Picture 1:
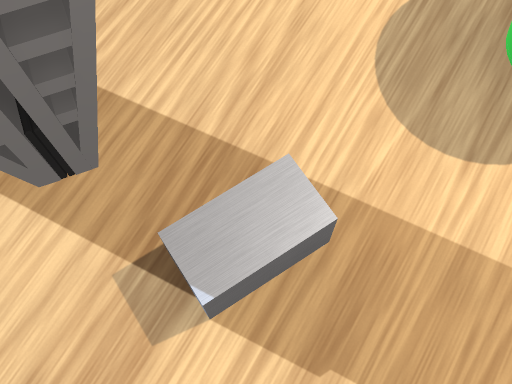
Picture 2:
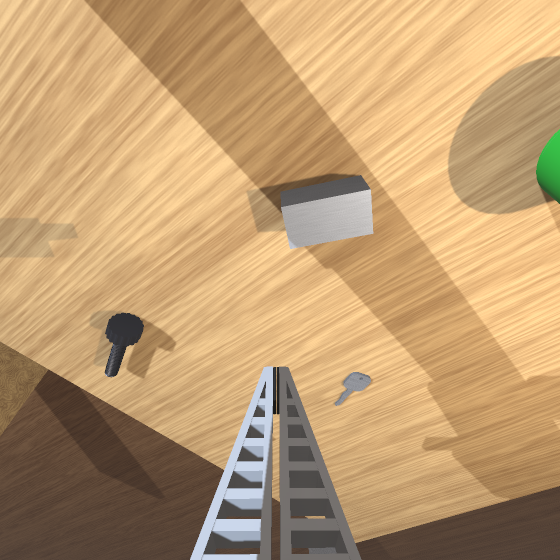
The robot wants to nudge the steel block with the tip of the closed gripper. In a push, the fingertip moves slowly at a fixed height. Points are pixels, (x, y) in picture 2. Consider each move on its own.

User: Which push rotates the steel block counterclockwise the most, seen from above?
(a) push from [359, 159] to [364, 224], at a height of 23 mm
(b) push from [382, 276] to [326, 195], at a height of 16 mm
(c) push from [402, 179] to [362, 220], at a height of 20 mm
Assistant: (b)
